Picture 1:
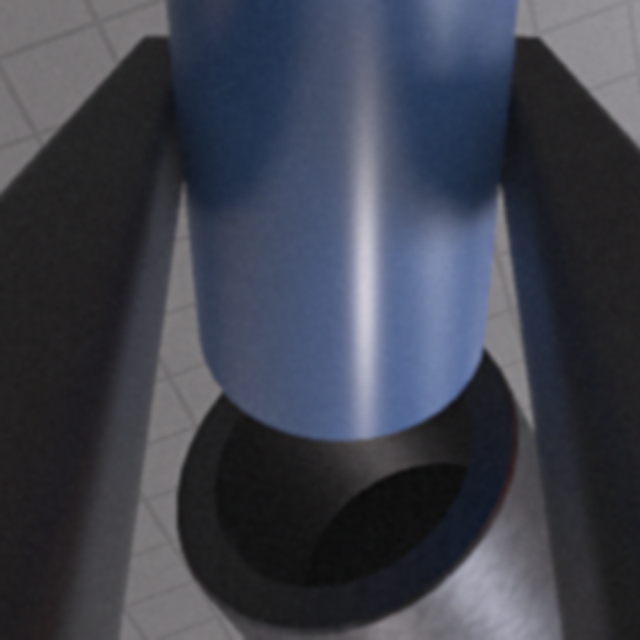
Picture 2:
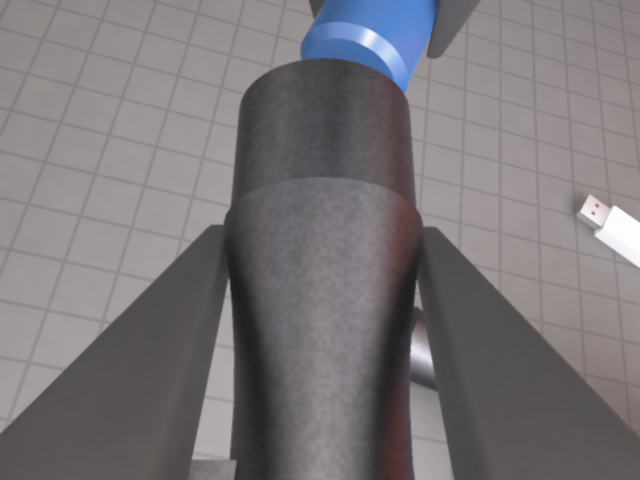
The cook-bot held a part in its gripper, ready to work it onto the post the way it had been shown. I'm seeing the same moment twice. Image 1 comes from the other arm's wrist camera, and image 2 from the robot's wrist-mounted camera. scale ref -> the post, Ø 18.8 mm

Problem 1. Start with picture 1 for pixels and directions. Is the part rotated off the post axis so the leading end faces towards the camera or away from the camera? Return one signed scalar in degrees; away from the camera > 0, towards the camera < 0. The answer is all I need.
-1

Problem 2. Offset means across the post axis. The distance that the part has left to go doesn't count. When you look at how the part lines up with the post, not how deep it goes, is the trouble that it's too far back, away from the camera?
No

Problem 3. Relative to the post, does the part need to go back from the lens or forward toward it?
Back from the lens, 1.9 mm.

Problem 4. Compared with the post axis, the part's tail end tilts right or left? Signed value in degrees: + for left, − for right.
-21

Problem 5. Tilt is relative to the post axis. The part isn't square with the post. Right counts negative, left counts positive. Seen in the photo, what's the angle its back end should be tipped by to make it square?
21°

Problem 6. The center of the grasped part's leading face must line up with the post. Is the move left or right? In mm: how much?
right, 0.1 mm

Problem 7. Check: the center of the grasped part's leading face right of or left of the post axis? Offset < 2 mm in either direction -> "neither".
neither
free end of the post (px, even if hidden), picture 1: (341, 336)
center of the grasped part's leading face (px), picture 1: (340, 457)
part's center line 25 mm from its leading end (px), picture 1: (451, 621)
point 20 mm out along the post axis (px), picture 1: (341, 506)
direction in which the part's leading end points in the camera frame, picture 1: [-0.35, -0.69, -0.64]
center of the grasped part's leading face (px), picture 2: (324, 117)
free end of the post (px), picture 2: (349, 76)
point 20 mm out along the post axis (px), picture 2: (302, 169)
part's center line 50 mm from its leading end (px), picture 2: (321, 458)
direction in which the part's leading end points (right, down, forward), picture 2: [0.01, -0.88, 0.47]
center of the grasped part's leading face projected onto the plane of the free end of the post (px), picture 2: (349, 67)
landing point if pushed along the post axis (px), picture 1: (340, 359)
